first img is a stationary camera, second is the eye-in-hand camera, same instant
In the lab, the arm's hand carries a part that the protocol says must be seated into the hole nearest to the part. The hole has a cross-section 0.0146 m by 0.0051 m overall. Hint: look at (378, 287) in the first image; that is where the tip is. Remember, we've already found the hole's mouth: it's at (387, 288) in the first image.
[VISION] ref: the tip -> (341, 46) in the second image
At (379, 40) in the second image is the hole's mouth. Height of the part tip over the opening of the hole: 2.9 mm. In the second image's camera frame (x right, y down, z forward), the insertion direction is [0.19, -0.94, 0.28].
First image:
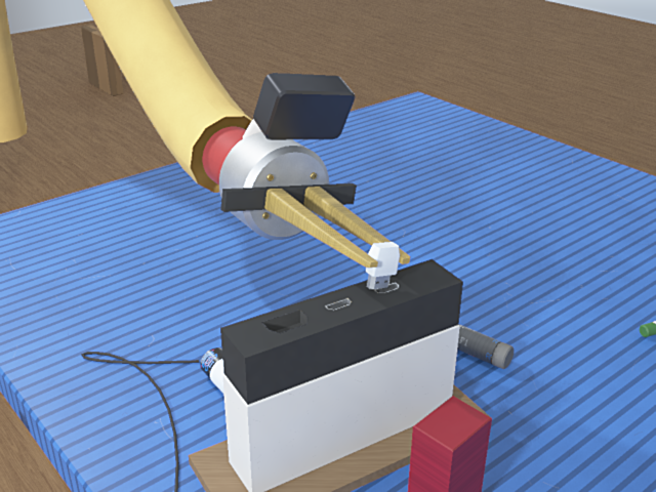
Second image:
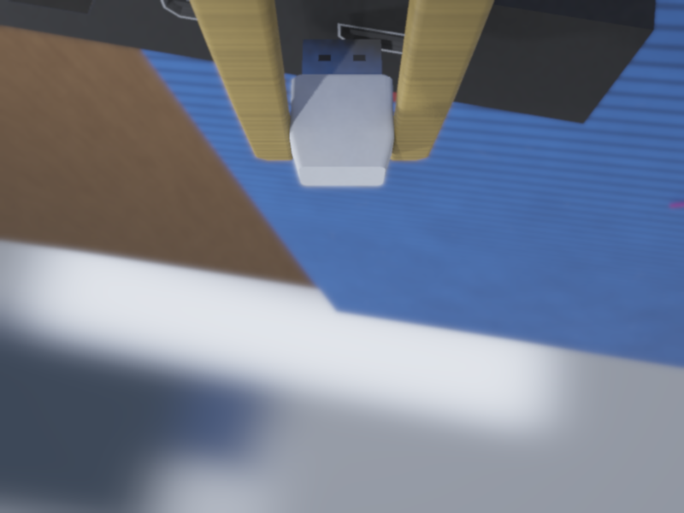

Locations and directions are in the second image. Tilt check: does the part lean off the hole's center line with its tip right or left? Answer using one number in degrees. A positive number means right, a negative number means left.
-11

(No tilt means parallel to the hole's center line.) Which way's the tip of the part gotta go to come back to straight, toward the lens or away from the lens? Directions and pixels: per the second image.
Toward

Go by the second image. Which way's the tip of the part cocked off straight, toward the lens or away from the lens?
Away

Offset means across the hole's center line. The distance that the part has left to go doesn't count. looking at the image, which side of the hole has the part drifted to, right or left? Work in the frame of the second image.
left

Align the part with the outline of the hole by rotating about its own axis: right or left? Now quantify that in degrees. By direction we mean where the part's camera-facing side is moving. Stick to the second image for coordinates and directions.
0 degrees

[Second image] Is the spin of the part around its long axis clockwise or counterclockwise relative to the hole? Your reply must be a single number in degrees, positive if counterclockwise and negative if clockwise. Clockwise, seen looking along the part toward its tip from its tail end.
0
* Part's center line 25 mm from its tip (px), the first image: (385, 247)
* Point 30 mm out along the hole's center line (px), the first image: (389, 244)
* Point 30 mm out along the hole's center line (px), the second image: (348, 188)
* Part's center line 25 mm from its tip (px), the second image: (341, 168)
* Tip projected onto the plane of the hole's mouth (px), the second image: (345, 33)
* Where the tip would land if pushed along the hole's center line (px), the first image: (378, 291)
